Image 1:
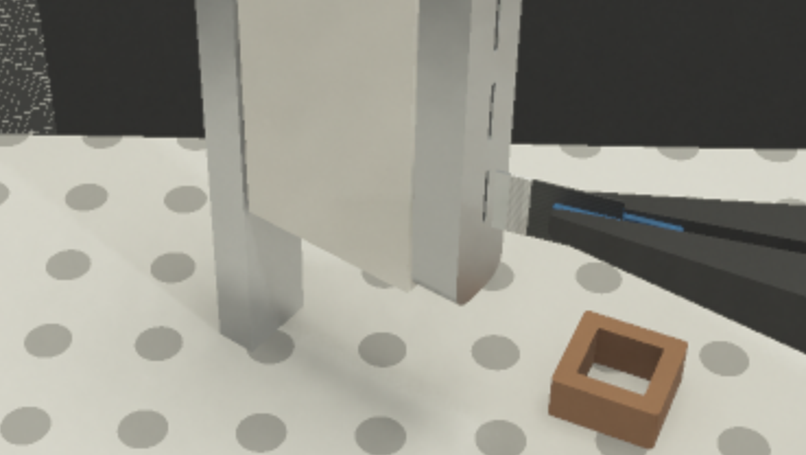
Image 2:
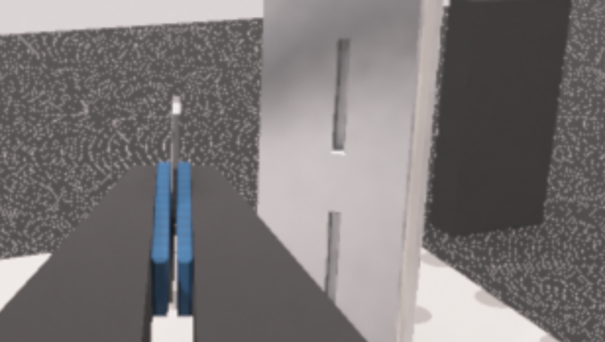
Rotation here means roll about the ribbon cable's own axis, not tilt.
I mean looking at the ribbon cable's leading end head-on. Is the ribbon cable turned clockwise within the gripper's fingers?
no
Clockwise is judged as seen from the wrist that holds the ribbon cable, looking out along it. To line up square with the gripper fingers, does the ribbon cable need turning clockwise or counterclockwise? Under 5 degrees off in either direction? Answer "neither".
neither
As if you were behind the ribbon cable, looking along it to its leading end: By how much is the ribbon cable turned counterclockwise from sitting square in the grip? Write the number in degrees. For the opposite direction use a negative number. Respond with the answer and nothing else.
-2
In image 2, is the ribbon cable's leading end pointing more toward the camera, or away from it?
away
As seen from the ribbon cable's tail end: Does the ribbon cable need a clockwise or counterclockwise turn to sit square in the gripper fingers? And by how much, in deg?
counterclockwise, 2 degrees
